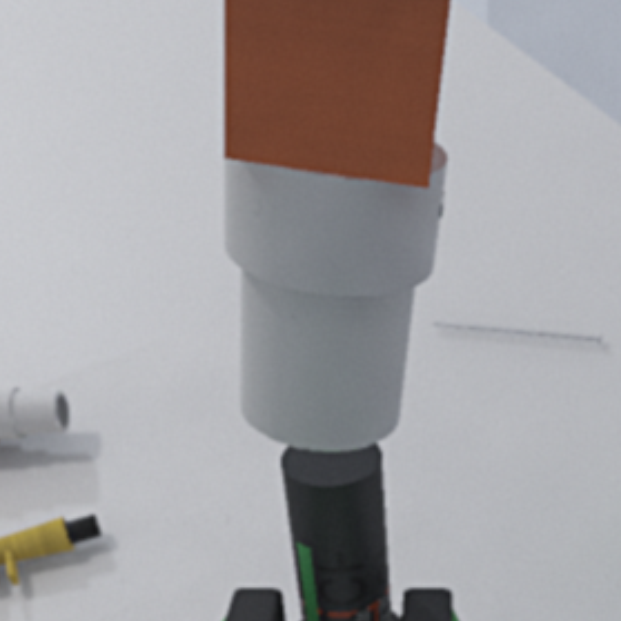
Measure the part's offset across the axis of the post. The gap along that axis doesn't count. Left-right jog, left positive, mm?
-0.7 mm
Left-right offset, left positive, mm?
0.7 mm
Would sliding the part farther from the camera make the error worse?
No
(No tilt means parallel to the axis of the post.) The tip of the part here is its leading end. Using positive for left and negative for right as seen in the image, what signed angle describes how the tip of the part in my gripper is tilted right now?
8°
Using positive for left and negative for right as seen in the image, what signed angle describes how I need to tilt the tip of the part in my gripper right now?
-8°
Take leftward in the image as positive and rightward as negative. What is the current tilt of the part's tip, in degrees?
8°
